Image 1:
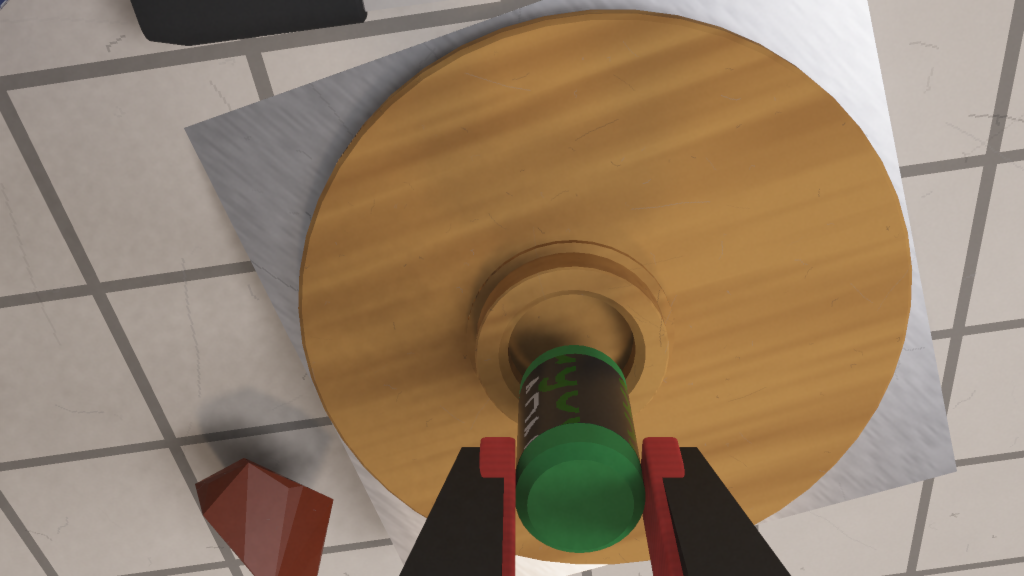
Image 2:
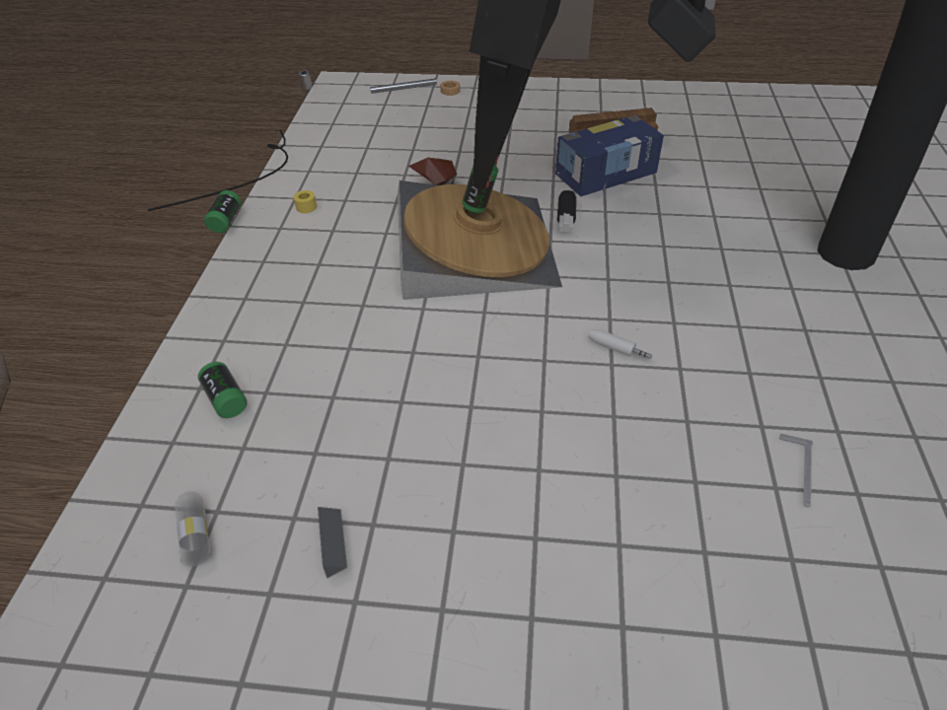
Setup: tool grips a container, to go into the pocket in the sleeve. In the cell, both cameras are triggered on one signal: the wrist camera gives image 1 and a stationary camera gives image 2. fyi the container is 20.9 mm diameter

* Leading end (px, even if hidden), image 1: [572, 389]
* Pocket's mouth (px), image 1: [572, 356]
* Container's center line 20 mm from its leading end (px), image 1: [576, 441]
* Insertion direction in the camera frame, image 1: [0.01, -0.42, 0.91]
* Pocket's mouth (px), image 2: [480, 211]
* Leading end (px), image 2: [473, 207]
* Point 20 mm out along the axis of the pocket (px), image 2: [485, 190]
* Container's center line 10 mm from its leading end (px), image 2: [476, 197]
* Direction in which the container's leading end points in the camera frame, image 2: [-0.26, 0.69, 0.67]
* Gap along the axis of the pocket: 2 mm
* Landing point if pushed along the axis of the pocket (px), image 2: [472, 209]
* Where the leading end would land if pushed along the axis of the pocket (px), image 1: [572, 383]
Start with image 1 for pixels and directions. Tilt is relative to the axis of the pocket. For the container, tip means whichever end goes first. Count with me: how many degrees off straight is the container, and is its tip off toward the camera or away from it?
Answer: 3 degrees, away from the camera.
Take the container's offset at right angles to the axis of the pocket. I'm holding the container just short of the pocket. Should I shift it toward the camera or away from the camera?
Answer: I should shift it toward the camera.
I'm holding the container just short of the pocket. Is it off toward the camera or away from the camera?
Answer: It's off away from the camera.
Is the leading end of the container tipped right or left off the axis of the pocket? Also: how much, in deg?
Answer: Right, 1°
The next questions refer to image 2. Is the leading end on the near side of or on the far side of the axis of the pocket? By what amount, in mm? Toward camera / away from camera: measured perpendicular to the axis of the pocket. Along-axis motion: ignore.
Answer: 0 mm
